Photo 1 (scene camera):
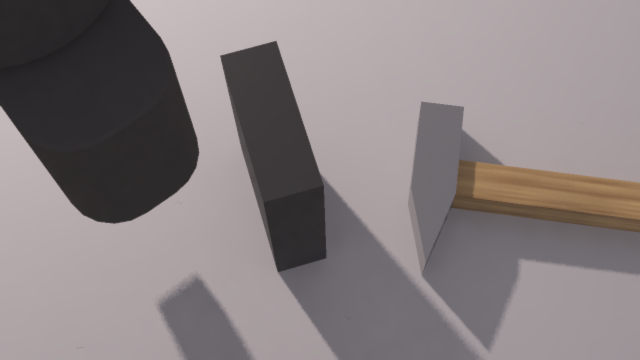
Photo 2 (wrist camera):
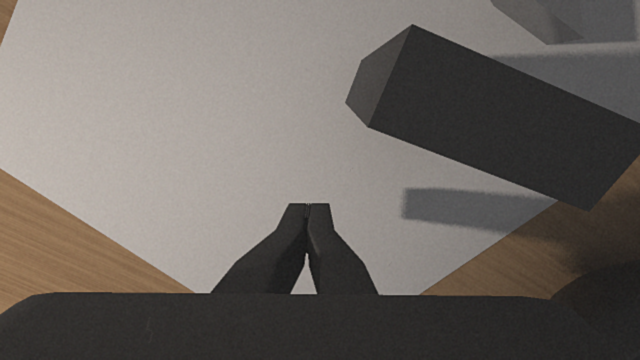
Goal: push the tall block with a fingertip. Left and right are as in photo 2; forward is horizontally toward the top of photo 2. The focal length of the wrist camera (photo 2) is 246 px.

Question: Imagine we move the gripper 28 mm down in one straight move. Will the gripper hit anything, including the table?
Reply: No

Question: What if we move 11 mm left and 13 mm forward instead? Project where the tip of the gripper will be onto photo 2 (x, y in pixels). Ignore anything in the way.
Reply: (288, 197)

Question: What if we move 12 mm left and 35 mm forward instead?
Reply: (283, 156)

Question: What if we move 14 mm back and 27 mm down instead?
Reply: (312, 217)

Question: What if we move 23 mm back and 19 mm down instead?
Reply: (312, 236)

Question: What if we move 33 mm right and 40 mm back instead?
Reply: (366, 281)
